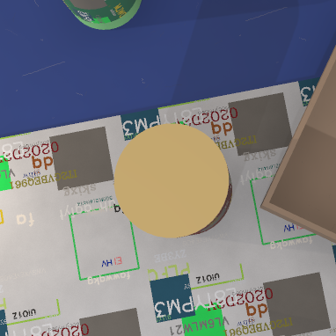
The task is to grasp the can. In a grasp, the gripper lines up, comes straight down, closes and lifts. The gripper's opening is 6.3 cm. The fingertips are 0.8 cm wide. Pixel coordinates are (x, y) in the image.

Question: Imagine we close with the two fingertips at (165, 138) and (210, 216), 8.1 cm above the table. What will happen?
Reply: A finger hits the can on the way in.
